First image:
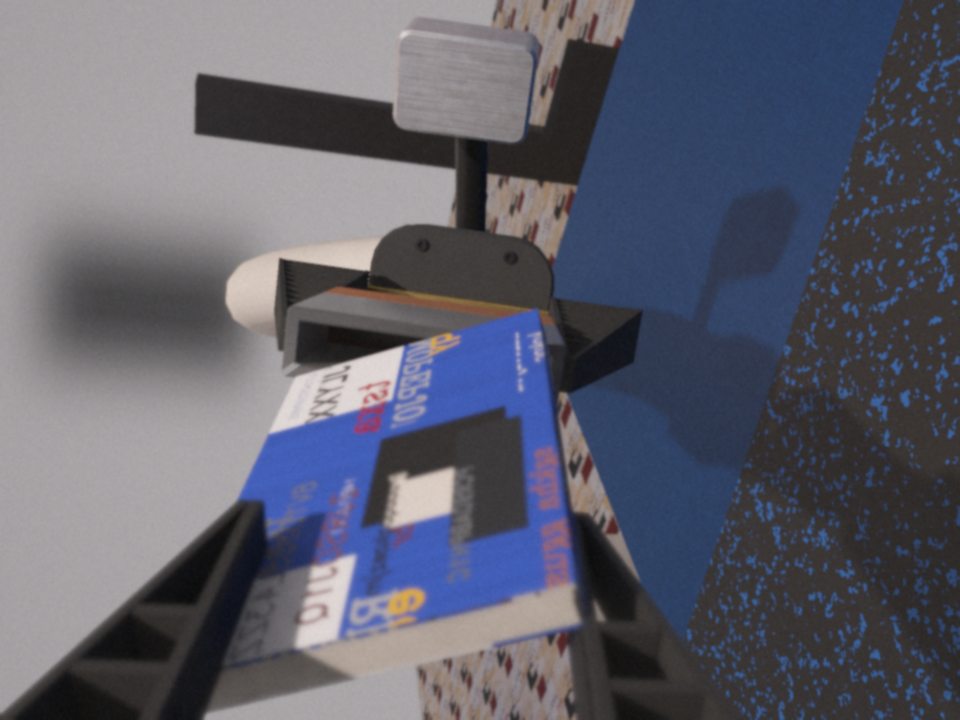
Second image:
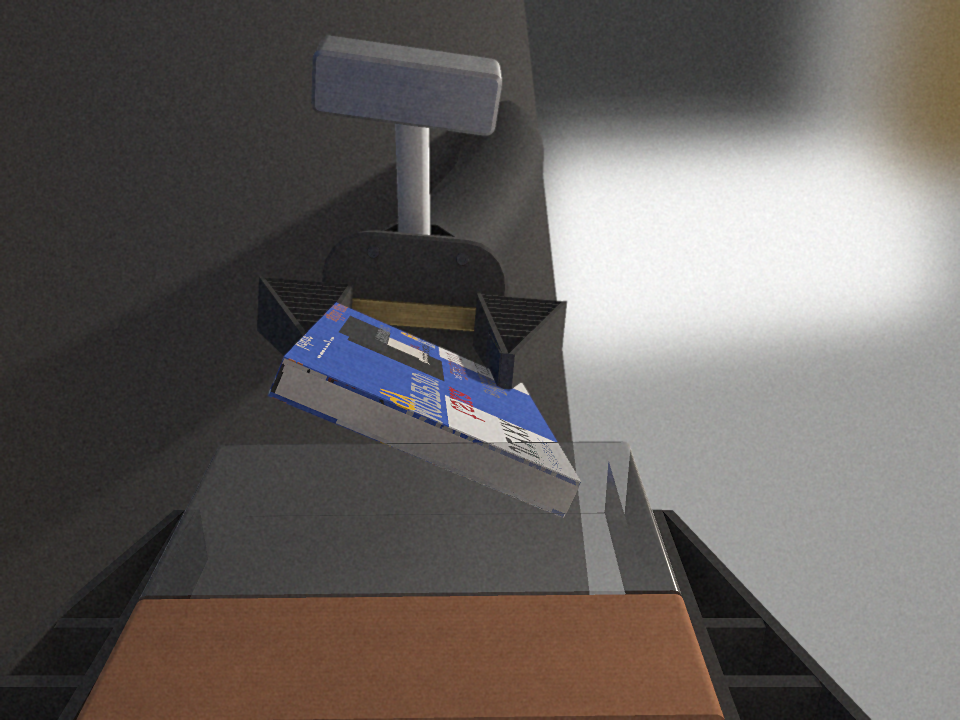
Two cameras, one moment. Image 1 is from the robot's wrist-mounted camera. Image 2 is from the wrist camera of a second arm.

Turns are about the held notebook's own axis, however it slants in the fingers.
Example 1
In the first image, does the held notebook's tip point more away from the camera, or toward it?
away
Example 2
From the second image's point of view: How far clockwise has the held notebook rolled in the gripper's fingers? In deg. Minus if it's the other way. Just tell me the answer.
19.5
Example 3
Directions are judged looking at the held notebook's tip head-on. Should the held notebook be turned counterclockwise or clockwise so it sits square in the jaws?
counterclockwise
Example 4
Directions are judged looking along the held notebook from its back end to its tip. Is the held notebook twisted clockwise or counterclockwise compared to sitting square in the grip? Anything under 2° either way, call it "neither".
counterclockwise
